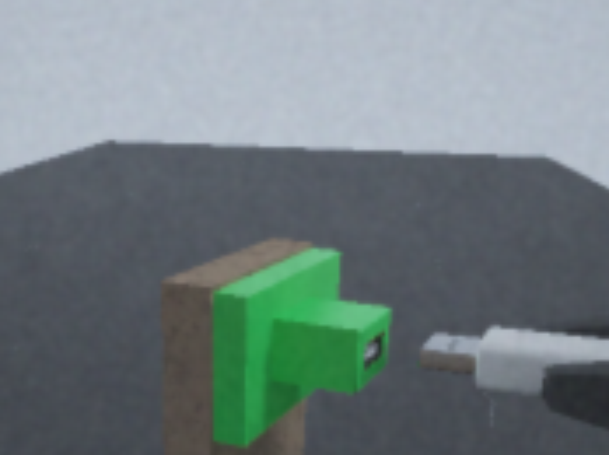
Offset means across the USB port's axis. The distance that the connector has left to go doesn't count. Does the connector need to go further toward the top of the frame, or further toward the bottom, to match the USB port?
Further toward the bottom
